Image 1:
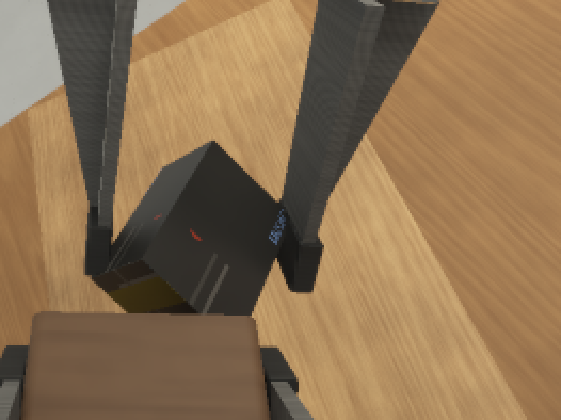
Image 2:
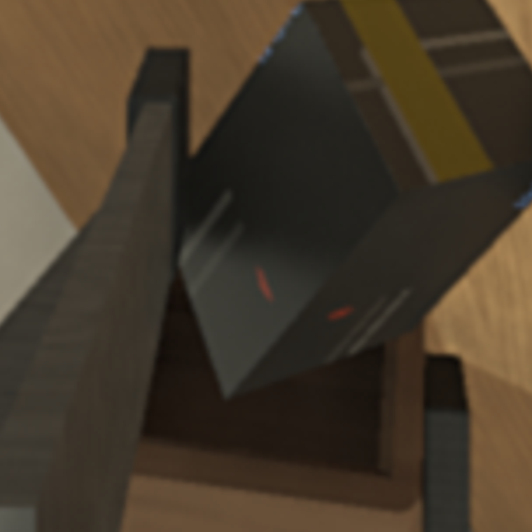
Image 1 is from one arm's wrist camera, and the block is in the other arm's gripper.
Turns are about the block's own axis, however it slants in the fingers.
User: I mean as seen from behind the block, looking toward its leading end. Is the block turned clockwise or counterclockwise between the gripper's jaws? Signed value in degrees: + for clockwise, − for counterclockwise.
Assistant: -29.6
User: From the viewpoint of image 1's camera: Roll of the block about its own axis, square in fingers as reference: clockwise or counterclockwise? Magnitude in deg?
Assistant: 29.6° clockwise
